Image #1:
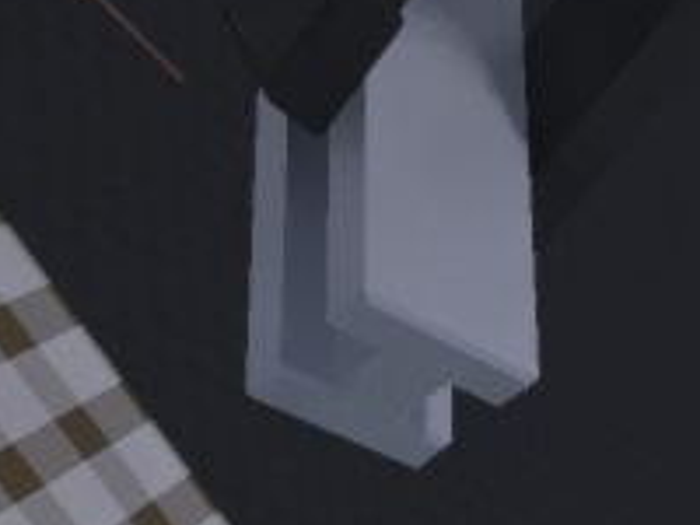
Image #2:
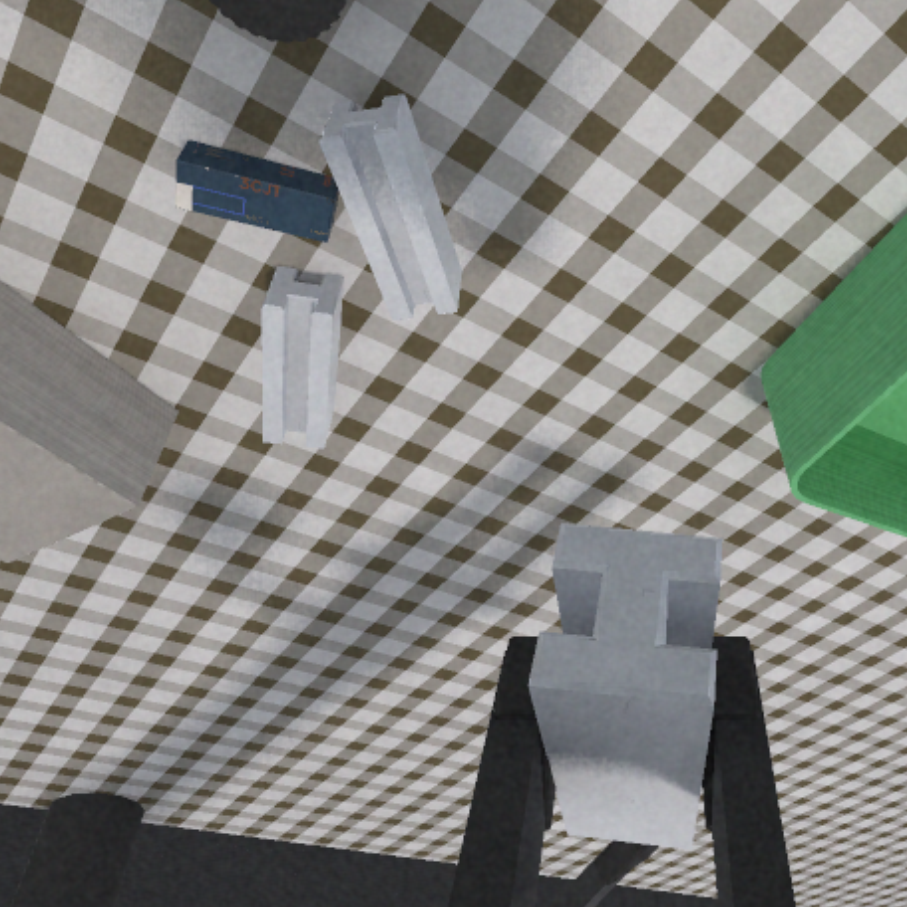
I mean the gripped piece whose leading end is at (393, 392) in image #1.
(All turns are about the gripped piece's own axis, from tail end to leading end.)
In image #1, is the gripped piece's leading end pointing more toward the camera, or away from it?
Toward

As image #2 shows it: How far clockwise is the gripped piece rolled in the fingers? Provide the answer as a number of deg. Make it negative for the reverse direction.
6

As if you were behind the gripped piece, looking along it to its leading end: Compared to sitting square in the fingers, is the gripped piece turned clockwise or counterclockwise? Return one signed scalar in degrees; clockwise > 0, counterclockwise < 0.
6
